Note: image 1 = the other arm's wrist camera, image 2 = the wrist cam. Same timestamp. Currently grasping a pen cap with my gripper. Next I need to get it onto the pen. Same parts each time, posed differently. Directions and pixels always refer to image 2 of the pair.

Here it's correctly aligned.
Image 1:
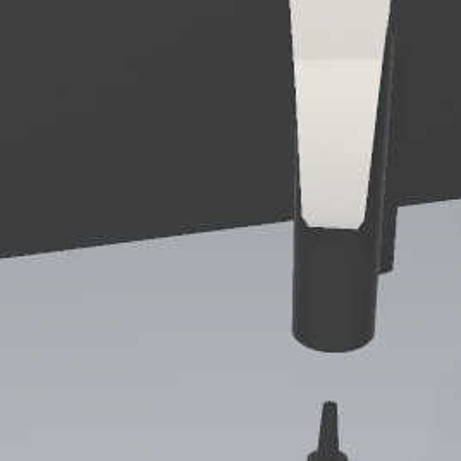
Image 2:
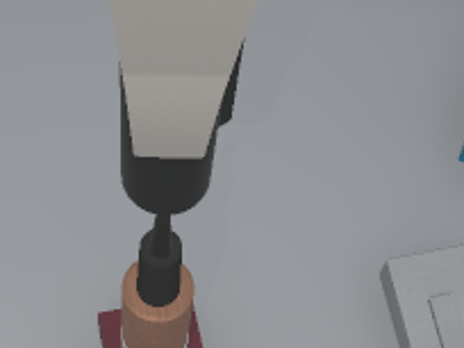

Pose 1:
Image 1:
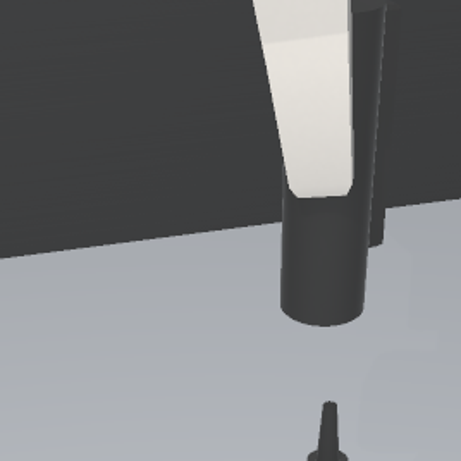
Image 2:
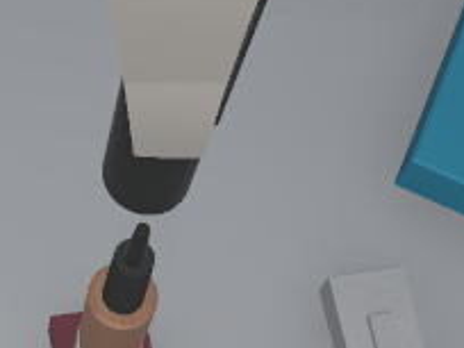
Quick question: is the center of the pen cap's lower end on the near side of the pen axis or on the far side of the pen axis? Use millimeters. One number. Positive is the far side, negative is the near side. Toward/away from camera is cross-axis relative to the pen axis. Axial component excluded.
-0.5
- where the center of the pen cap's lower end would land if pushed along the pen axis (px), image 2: (131, 228)
